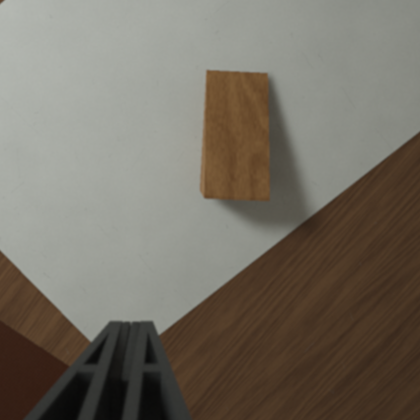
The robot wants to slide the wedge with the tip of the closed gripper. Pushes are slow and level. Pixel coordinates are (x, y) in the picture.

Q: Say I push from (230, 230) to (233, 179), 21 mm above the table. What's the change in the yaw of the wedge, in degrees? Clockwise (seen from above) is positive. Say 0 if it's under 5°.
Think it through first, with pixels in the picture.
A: In the picture, it goes mostly up.
The center of mass is at (233, 150).
The push's line passes through the center of mass.
Pushing up, through the center of mass, slides it with almost no turn.
Answer: 0
